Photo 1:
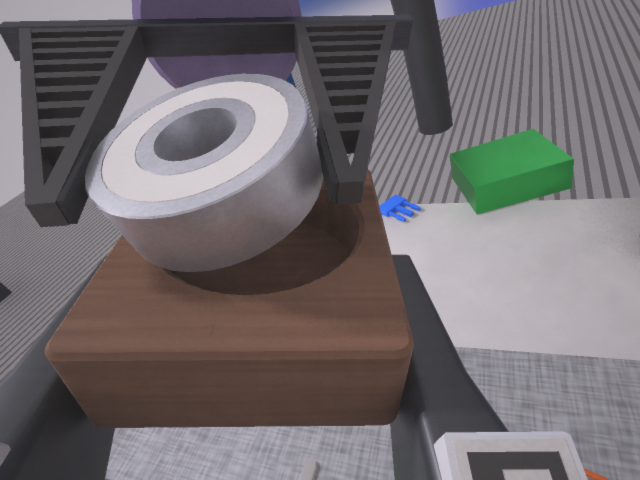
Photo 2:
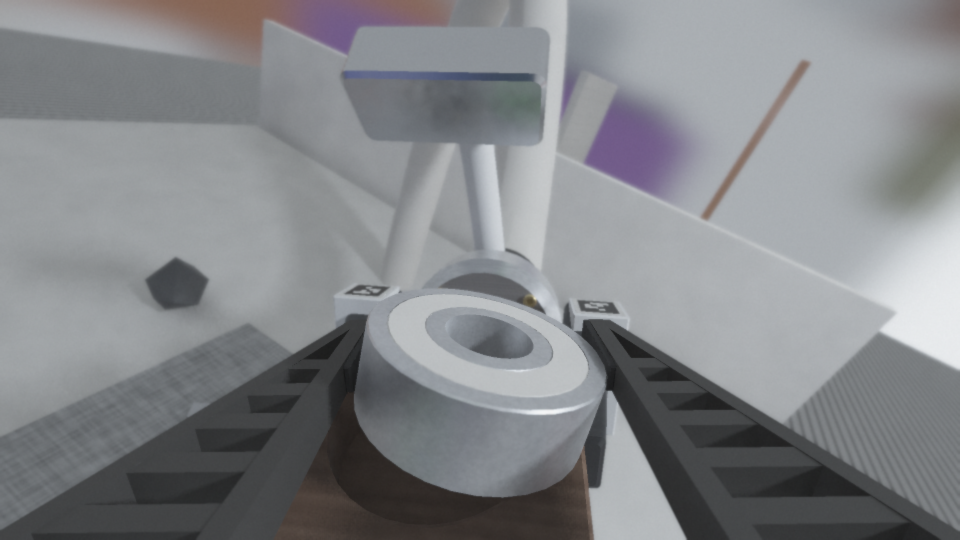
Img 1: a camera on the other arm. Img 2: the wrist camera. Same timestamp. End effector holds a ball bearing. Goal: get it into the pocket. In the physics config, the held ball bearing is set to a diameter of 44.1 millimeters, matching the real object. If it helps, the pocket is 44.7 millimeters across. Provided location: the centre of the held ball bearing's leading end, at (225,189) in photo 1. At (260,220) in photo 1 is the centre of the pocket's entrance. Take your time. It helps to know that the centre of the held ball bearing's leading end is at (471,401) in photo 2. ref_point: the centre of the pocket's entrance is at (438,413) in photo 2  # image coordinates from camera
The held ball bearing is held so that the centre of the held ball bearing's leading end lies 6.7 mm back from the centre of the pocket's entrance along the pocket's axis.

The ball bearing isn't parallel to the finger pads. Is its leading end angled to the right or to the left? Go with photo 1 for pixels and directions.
right

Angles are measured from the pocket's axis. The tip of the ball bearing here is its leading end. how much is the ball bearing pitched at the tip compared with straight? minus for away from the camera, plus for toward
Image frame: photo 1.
-10°

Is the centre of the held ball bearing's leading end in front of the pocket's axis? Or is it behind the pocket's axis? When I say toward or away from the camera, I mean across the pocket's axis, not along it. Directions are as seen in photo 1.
behind

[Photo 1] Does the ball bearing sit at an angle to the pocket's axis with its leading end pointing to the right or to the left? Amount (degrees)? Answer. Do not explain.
right, 14 degrees

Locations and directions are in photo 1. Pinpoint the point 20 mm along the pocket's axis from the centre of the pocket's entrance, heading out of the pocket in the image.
(251,135)

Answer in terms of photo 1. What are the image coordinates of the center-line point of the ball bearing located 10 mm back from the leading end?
(205,153)

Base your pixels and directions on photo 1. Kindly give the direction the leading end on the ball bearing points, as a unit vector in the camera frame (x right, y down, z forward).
[0.20, 0.63, 0.75]

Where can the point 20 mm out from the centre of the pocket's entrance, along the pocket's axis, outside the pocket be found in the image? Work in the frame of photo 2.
(433,336)

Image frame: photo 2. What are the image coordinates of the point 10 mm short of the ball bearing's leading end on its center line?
(483,357)

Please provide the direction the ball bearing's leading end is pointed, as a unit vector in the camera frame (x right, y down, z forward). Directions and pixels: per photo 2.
[-0.24, 0.93, 0.28]

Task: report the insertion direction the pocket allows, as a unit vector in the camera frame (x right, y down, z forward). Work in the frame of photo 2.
[-0.01, 0.88, 0.47]

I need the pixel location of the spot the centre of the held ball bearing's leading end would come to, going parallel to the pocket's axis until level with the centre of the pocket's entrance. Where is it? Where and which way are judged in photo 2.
(471,425)

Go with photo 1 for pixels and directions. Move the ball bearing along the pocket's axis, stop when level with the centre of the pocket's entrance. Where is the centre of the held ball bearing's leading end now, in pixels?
(229,215)

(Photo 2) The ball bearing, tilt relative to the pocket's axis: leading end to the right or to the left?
left

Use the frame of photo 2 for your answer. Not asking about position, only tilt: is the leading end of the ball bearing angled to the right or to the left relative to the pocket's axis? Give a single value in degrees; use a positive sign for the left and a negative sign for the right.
+14

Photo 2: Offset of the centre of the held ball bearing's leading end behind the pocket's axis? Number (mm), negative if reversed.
-4.0

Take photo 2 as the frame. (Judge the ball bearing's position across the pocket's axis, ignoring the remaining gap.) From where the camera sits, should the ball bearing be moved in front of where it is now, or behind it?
behind

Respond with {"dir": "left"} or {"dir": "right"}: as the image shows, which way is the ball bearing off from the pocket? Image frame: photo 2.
{"dir": "right"}
